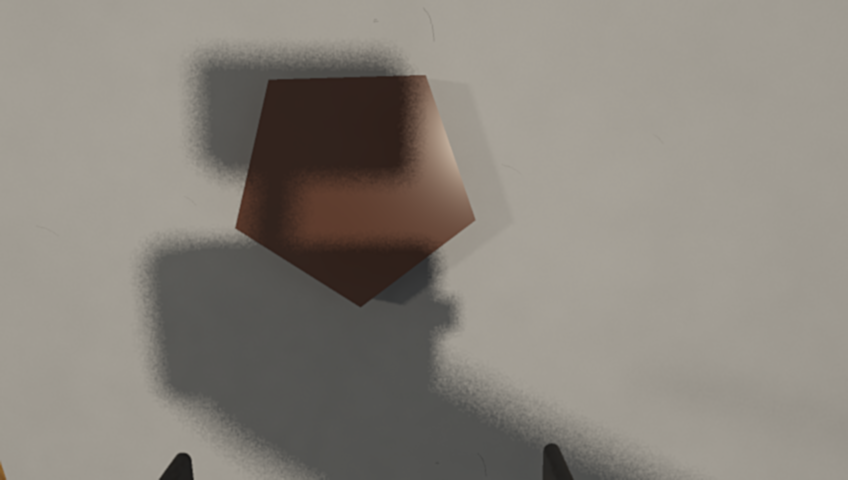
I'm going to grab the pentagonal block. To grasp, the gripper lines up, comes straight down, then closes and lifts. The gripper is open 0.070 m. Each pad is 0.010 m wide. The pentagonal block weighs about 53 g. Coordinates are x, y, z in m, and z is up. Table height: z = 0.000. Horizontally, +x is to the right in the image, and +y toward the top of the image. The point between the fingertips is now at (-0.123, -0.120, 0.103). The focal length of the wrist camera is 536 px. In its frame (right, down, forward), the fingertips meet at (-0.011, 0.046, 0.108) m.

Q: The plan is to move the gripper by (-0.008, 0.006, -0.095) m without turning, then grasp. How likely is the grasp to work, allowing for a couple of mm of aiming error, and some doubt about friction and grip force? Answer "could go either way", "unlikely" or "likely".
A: unlikely

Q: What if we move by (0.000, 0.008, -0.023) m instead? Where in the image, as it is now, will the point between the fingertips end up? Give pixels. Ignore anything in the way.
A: (376, 378)

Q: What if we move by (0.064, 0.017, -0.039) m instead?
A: (615, 316)

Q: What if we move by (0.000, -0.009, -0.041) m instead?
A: (381, 404)

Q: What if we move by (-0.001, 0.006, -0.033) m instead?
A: (374, 369)

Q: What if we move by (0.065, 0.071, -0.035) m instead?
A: (644, 111)
